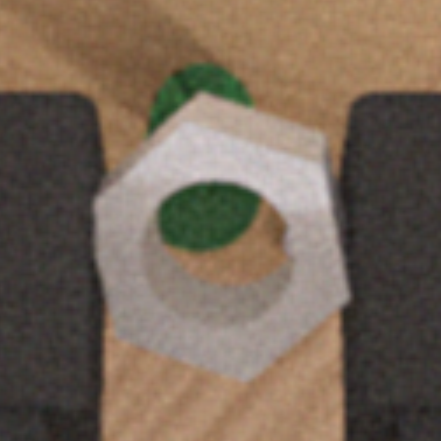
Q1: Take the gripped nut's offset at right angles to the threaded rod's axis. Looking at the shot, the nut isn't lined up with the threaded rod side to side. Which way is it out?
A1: Right
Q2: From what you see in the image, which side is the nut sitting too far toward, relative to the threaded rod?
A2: The right
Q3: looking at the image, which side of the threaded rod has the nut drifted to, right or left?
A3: right
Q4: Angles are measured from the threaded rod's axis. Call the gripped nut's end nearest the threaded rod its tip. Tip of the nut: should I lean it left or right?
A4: Left.
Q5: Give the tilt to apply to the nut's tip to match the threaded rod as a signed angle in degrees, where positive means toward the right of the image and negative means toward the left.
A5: -6°
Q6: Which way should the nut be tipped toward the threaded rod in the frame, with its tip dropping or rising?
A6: dropping
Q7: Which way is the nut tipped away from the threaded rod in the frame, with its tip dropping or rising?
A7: rising
